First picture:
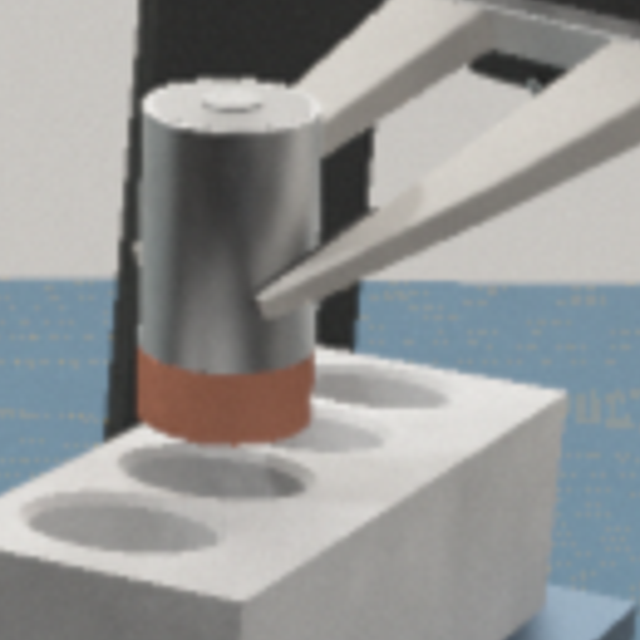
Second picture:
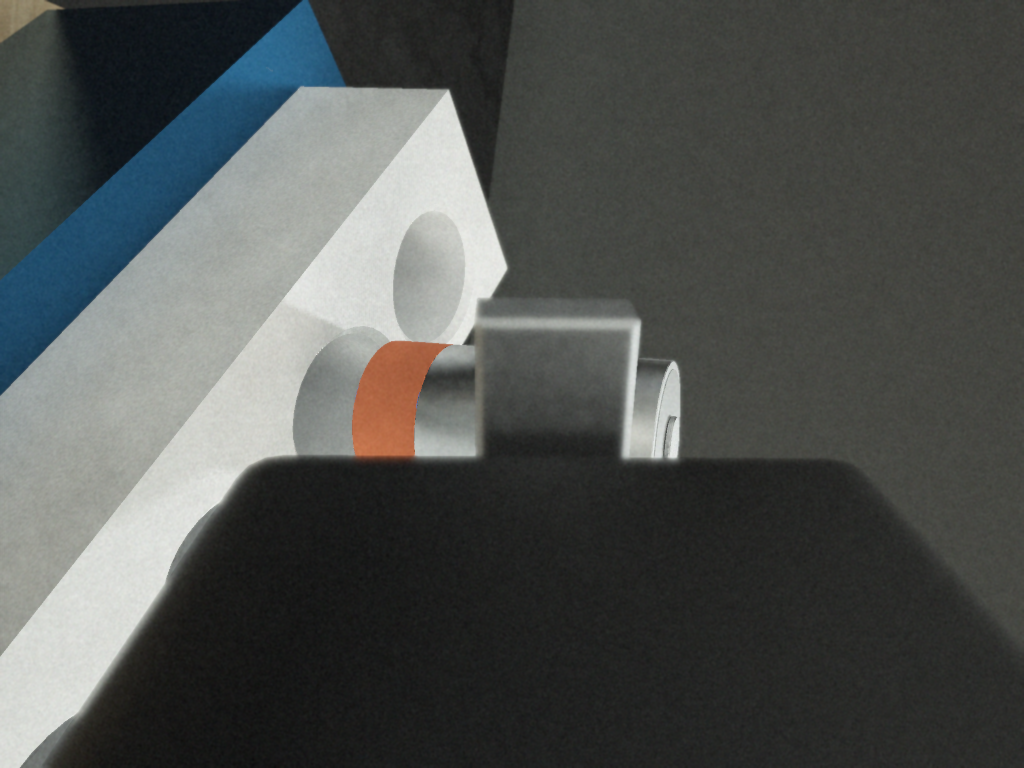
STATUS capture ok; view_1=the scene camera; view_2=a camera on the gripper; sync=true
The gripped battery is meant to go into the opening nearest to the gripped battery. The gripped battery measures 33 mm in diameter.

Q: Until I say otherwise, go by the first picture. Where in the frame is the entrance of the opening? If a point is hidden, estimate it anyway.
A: (216, 470)
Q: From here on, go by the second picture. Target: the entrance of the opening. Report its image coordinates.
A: (352, 408)
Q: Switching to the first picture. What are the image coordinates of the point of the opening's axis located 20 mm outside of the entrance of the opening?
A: (225, 368)
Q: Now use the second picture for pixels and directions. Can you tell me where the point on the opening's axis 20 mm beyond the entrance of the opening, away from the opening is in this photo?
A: (425, 427)
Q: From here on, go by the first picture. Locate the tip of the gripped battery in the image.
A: (224, 414)
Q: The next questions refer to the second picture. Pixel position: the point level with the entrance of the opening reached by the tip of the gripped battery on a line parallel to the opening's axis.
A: (352, 403)
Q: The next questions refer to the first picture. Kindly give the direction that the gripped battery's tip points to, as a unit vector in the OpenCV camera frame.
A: [-0.01, 0.96, 0.27]
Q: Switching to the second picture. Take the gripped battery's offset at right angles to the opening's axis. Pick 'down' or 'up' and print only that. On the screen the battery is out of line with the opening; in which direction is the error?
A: up
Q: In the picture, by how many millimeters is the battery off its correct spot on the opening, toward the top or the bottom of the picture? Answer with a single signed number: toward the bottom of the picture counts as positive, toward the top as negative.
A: -1 mm
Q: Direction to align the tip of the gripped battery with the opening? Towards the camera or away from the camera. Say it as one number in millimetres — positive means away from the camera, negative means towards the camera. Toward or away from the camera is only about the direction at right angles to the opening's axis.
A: 1
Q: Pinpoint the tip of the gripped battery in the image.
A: (392, 414)
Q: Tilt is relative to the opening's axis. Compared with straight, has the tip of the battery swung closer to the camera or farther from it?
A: closer
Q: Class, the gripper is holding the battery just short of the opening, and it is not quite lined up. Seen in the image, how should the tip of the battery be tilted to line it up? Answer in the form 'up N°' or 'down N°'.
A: up 7°
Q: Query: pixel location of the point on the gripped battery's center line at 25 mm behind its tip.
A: (495, 425)
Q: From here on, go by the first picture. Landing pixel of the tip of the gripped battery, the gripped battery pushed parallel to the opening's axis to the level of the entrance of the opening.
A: (220, 472)
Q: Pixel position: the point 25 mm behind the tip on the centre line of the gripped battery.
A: (228, 289)
